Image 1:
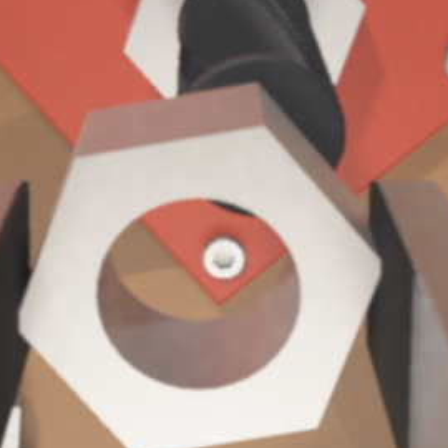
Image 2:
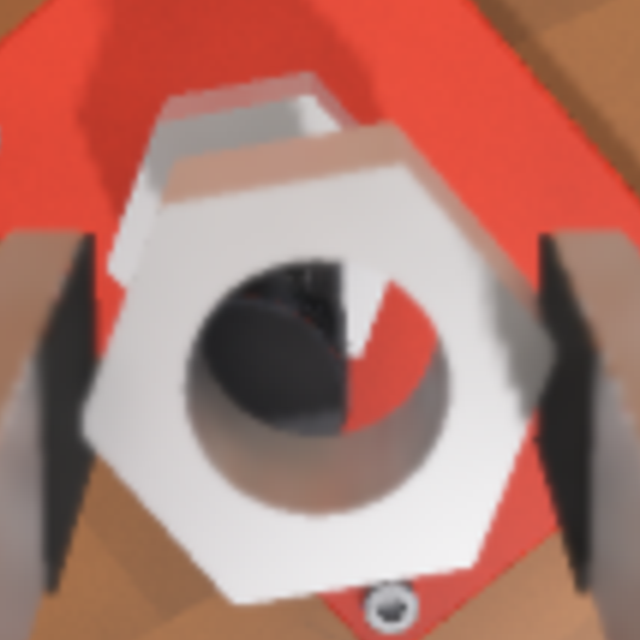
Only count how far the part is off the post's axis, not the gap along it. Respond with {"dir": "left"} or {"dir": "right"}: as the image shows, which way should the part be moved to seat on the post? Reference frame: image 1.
{"dir": "right"}
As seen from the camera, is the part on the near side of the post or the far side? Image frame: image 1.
far
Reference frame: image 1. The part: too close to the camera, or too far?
Too far
